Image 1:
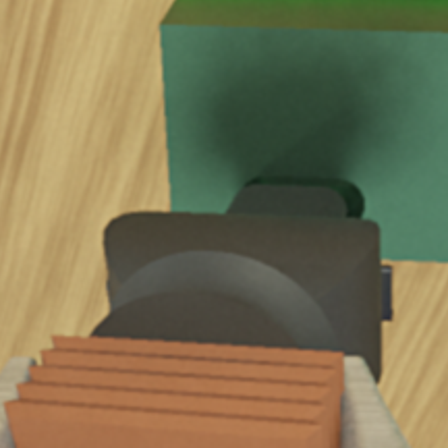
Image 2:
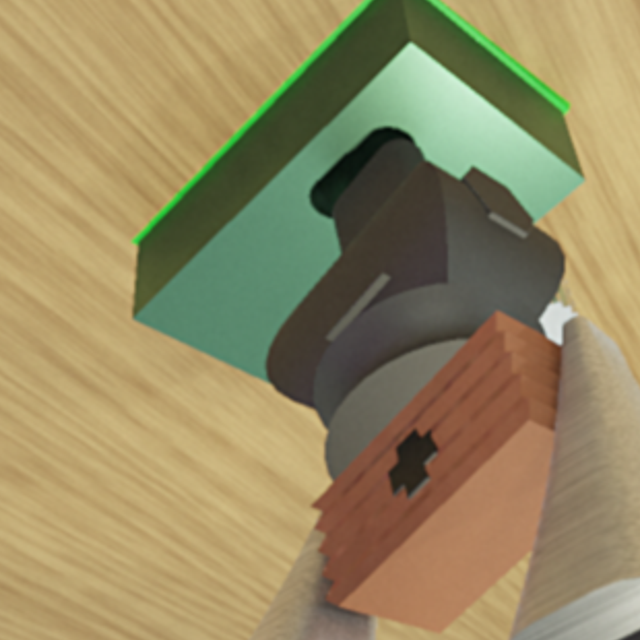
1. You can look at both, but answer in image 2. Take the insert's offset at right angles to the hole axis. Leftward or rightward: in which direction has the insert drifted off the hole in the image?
Rightward
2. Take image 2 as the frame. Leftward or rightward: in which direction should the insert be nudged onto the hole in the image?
Leftward
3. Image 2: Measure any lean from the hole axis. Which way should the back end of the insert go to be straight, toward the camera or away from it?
Away from the camera, by 4°.
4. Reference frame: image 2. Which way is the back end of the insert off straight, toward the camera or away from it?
Toward the camera, by 4°.
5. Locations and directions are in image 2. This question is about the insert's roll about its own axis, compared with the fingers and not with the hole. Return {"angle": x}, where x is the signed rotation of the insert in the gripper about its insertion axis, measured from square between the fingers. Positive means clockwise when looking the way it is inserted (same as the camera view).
{"angle": -3}
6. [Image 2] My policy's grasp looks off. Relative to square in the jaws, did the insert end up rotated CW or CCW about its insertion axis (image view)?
CCW
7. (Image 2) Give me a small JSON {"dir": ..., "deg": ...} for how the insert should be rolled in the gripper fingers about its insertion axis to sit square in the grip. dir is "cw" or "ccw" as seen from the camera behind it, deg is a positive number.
{"dir": "cw", "deg": 3}
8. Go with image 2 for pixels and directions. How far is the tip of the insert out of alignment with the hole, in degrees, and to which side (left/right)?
5 degrees, left
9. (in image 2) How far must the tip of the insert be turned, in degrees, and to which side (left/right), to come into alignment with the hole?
5 degrees, right
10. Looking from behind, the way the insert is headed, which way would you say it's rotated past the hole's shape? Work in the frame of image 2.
Counterclockwise.
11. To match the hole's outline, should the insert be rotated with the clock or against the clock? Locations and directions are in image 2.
with
